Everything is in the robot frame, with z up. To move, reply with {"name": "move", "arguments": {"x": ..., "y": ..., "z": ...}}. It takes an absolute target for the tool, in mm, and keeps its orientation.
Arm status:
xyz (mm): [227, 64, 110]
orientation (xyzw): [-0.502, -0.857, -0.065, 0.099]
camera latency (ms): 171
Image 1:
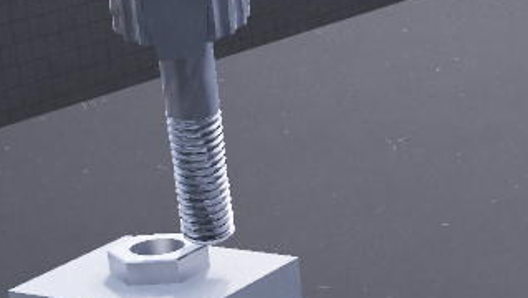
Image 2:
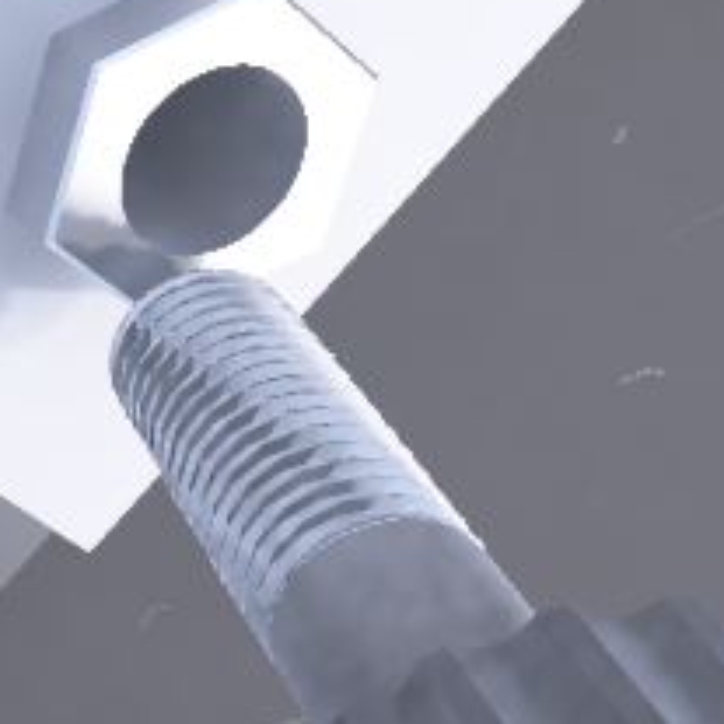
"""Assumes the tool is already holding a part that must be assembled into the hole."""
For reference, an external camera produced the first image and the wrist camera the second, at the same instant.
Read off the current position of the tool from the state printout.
[227, 64, 110]
